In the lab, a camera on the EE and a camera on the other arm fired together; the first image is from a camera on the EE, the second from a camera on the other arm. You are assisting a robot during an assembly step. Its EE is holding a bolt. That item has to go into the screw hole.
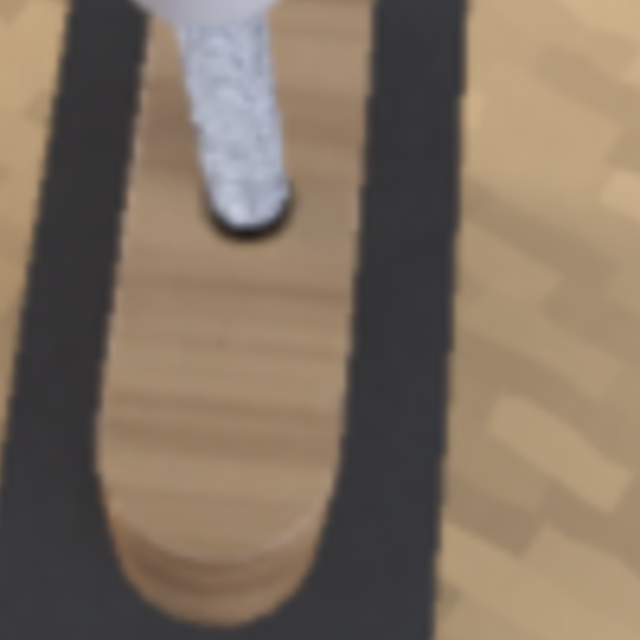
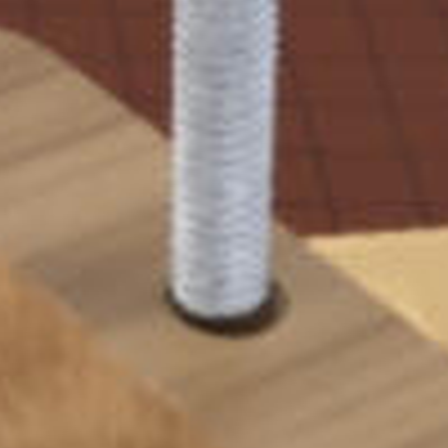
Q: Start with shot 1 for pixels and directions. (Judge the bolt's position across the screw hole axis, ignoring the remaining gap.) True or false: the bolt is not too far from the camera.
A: False
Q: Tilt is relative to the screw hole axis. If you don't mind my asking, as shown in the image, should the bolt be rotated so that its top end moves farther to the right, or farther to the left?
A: Its top end should move 5° farther to the right.
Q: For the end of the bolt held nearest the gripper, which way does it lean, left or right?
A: left
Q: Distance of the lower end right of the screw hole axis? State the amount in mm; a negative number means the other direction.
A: 0.0
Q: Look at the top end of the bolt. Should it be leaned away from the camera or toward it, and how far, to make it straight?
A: Toward the camera, 2 degrees
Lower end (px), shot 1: (247, 191)
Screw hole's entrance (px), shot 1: (247, 201)
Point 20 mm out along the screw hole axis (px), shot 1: (252, 114)
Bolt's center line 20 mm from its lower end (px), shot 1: (232, 95)
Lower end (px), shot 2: (219, 289)
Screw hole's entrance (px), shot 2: (226, 299)
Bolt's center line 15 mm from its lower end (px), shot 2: (222, 142)
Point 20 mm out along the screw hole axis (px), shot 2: (255, 97)
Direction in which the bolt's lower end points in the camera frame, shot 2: [0.07, 0.76, 0.65]
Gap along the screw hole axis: 0.5 mm
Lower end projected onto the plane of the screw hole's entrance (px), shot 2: (218, 294)
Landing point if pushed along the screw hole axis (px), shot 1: (247, 193)
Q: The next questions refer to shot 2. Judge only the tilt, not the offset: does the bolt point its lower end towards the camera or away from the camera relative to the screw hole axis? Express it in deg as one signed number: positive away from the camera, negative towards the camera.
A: 3
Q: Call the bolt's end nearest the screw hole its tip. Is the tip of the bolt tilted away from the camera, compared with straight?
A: Yes
